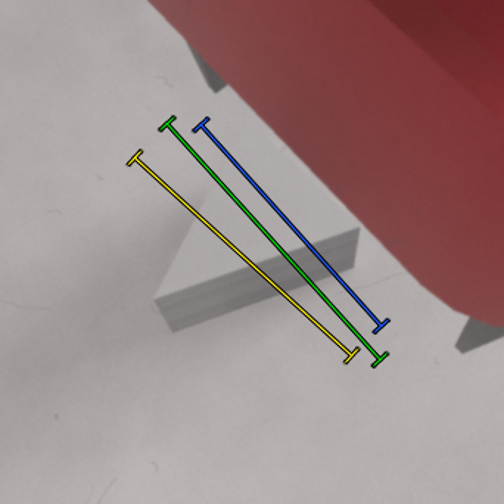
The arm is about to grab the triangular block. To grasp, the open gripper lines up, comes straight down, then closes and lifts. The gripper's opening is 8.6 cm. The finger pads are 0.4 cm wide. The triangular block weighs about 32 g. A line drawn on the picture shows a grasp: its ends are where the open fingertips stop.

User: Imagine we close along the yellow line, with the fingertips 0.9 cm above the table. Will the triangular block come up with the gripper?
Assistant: Yes.
